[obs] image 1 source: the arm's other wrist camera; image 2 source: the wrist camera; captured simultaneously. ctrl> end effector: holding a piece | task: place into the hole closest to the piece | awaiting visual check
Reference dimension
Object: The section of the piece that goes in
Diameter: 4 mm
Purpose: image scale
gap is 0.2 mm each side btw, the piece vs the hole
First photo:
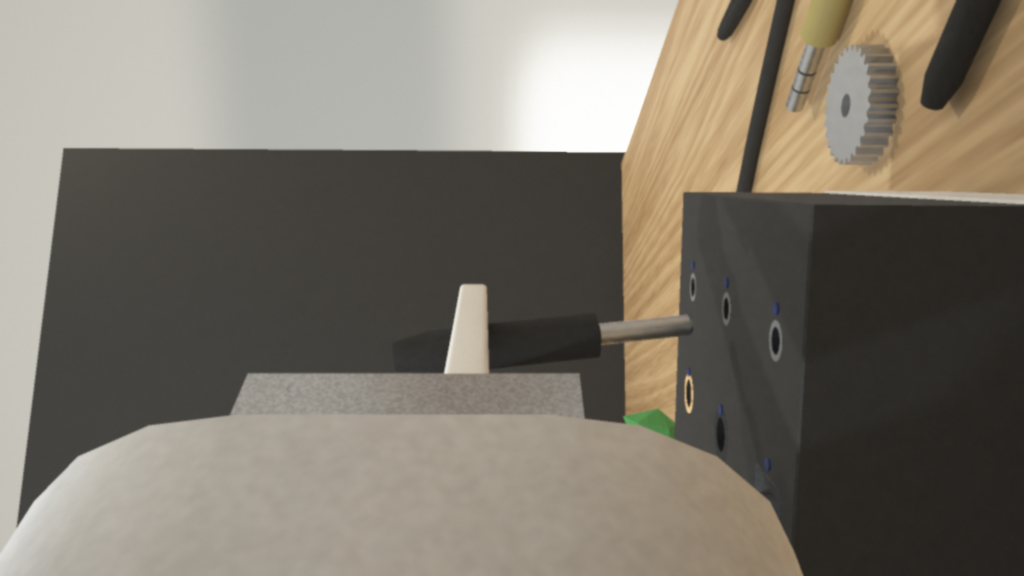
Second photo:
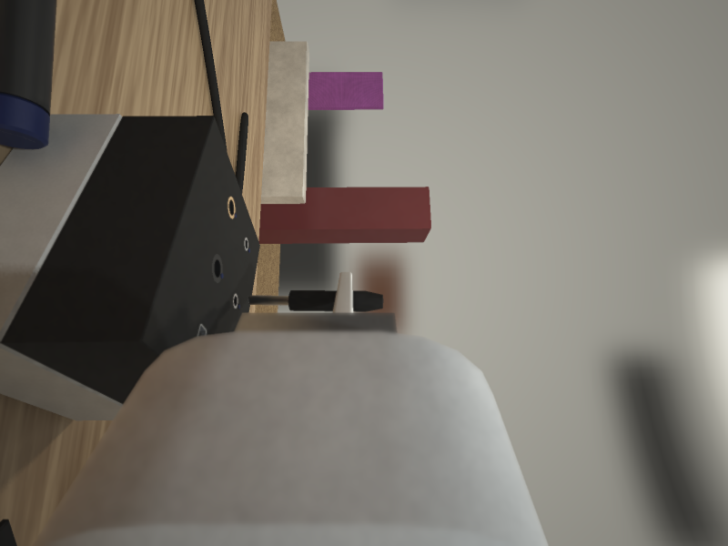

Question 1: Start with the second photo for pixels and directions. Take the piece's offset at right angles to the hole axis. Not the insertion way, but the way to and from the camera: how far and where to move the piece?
3.1 mm farther from the camera
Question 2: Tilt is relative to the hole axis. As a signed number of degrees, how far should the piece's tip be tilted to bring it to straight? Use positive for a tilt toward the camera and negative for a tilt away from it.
+7.4°
